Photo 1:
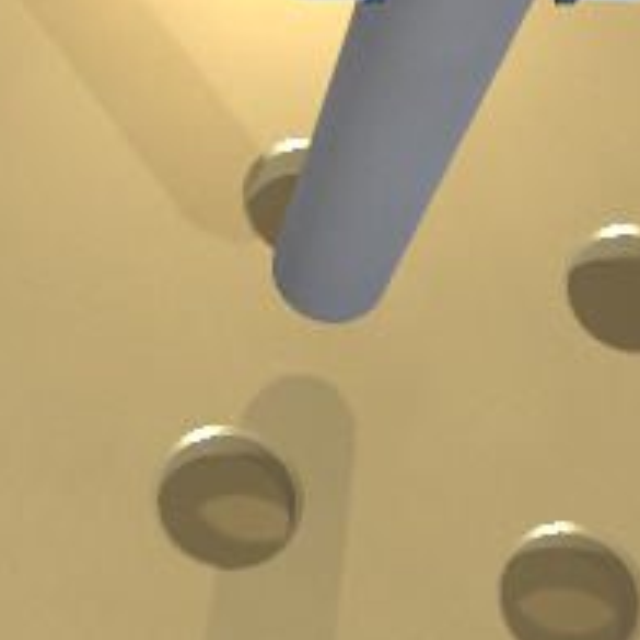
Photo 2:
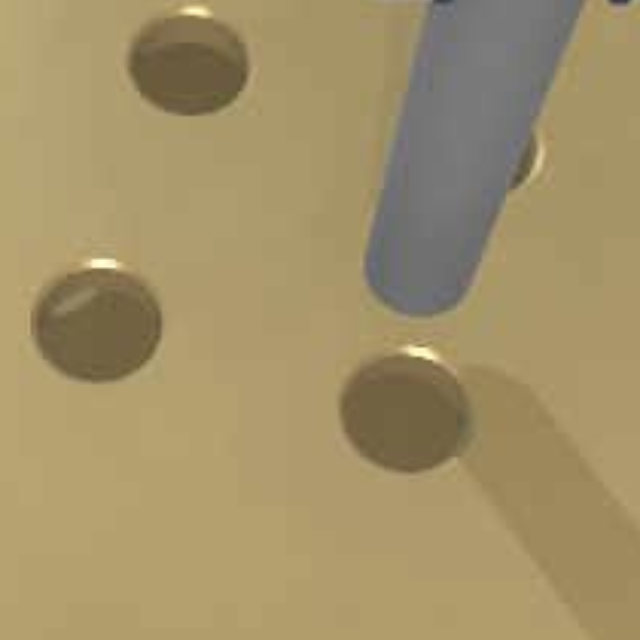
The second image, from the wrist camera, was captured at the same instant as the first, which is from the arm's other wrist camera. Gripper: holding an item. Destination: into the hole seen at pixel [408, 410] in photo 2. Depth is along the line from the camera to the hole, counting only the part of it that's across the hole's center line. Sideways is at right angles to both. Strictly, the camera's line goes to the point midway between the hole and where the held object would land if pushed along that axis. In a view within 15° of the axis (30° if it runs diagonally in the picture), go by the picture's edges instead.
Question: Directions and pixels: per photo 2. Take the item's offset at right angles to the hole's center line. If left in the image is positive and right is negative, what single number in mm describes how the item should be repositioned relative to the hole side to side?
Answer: -5.7 mm
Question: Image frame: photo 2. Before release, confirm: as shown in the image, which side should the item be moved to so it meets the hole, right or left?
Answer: Right
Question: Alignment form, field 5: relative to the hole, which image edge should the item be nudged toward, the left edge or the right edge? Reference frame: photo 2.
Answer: Right edge
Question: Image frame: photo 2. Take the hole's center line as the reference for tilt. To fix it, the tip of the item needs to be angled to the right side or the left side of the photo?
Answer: It needs to be angled to the left side.
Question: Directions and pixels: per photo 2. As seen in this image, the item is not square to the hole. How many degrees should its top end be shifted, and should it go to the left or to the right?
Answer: 2 degrees, to the right
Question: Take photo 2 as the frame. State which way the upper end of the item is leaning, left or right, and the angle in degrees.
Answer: Left, 2 degrees
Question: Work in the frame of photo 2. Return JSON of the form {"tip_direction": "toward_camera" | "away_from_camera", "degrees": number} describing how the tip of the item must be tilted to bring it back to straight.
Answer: {"tip_direction": "away_from_camera", "degrees": 2}
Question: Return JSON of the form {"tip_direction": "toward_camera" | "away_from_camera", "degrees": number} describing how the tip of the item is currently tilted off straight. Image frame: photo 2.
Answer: {"tip_direction": "toward_camera", "degrees": 2}
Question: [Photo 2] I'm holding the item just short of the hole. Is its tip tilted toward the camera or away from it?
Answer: Toward the camera.
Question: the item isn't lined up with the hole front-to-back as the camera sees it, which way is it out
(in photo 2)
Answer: back, away from the camera
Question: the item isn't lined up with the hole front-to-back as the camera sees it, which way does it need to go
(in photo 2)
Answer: forward, toward the camera
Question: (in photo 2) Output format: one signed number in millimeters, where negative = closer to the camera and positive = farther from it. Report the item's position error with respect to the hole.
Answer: 13.4
